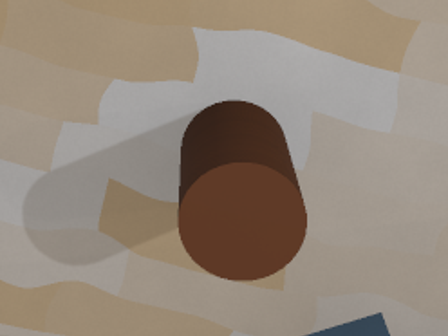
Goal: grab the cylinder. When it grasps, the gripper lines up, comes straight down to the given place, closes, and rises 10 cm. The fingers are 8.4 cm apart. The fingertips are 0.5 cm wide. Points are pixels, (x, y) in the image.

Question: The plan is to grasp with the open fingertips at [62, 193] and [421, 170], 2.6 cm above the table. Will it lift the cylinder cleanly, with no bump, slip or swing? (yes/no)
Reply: yes
